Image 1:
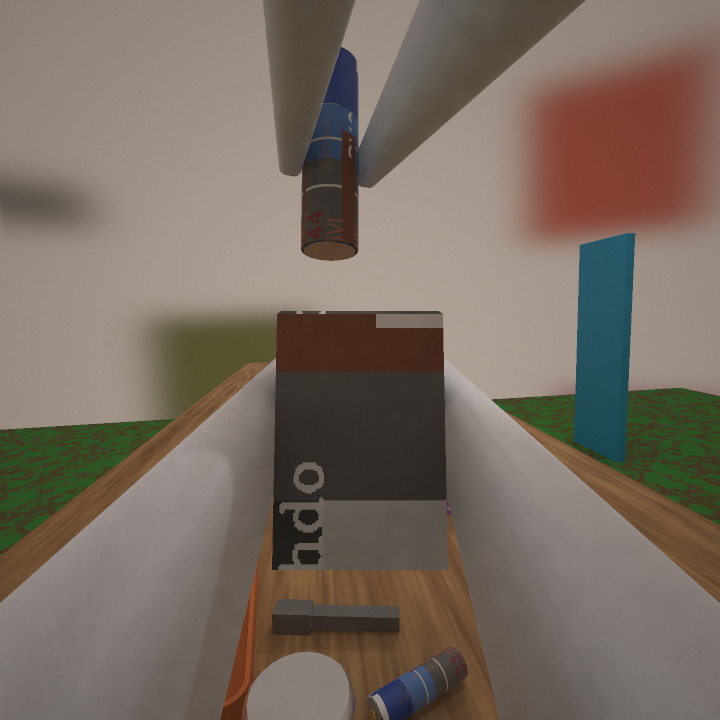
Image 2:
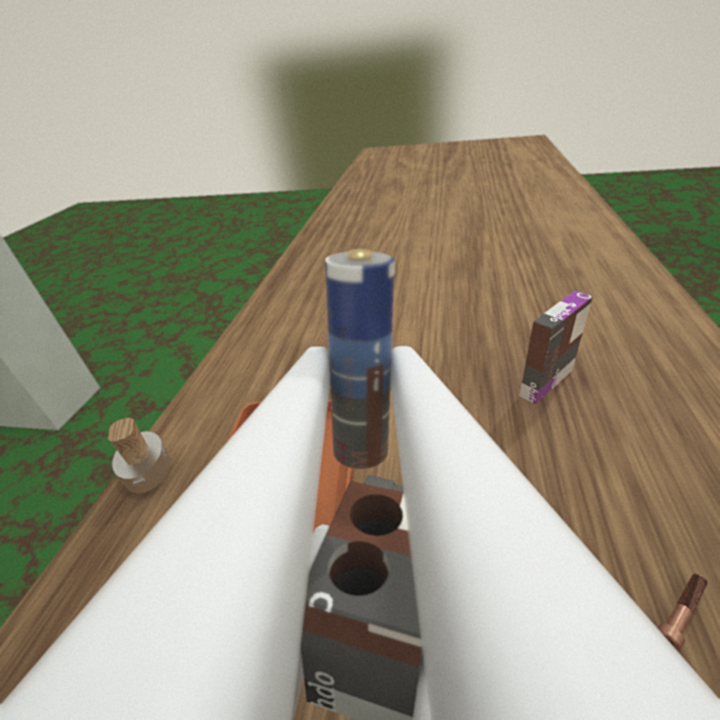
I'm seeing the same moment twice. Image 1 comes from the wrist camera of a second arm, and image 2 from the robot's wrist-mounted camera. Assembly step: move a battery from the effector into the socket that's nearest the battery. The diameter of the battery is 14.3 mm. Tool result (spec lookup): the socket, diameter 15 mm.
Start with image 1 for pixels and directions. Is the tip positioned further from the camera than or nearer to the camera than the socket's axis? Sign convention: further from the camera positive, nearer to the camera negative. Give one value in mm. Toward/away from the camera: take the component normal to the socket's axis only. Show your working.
Image 1: tip at (329, 252), socket at (347, 336)
Image 2: tip at (360, 451), socket at (376, 513)
Let g be the gap along the axis, d the offset away from image 1's camera, and s the offset to the right in image 1
s ≈ -4.5 mm
In image 1 it looks 20.9 mm out along the axis: 0.99 g - 0.15 d = 20.9
In image 2 it looks 15.0 mm out along the axis: 0.69 g + 0.72 d - 0.13 s = 15.0
Solving: g = 21.1 mm, d = -0.2 mm
Final answer: -0.2
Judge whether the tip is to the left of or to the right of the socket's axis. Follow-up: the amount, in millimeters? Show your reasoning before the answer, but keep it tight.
Tip at (329, 252), socket at (347, 336)
Gap along the axis ≈ 21.2 mm
Pushed straight in, it lands at (329, 335)
Its miss has a component of 18.4 px to the left
Scale that way ≈ 4.08 px/mm
Offset = 18.4 / 4.08 = 4.5 mm
Final answer: 4.5 mm left
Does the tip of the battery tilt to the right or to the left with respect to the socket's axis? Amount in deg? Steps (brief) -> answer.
Tip at (329, 252)
30 mm back along its center line: (330, 138)
If it were straight, that would be at (330, 138)
The difference has a component of 0.0 px to the left
At about 3.9 px/mm, that's 0.0 / 3.9 = 0.0 mm
Its tail end leans asin(0.0 / 30) = 0° that way
Final answer: 0°
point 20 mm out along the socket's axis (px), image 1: (347, 257)
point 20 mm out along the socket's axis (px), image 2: (377, 457)
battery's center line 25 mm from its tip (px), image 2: (360, 365)
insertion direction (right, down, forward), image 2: [0.00, 0.90, 0.44]
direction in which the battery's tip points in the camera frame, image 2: [0.00, 0.90, 0.44]
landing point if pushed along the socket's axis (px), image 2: (360, 511)
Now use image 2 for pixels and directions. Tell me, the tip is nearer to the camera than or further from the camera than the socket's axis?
further
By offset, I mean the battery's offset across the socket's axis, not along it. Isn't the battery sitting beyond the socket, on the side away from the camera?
Yes
